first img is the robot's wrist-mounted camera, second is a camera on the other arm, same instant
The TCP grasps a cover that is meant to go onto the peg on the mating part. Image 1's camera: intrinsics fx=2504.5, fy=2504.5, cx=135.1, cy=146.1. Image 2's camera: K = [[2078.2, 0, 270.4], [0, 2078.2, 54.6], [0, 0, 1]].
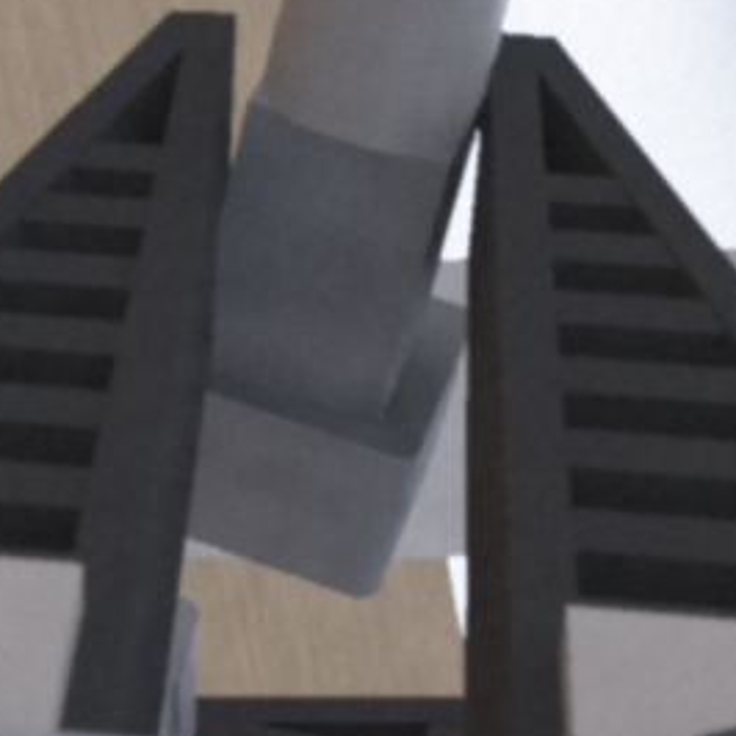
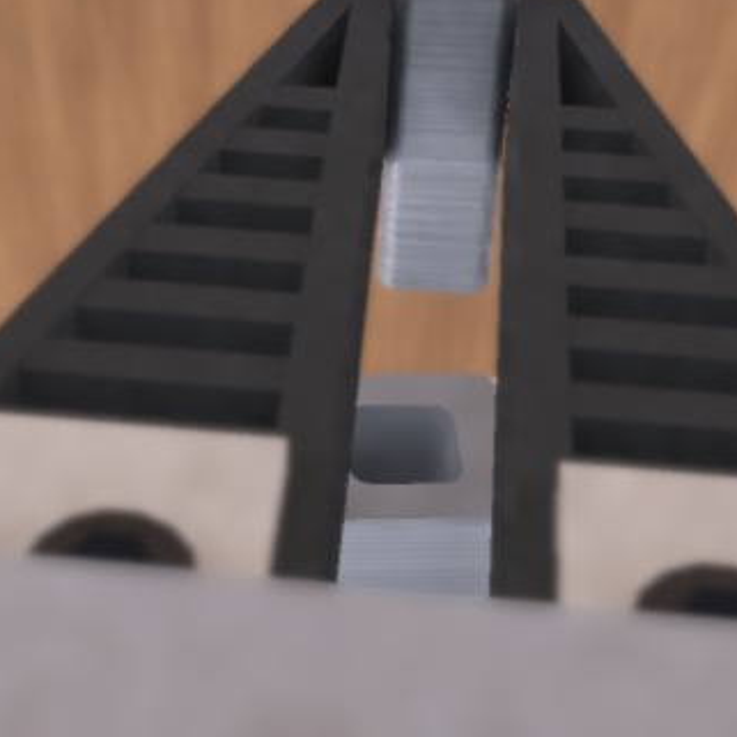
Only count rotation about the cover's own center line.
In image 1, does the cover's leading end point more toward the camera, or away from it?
away
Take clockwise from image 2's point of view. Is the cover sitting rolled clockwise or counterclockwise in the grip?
counterclockwise
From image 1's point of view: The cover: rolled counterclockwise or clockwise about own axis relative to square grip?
clockwise
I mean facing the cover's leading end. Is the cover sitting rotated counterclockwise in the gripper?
yes
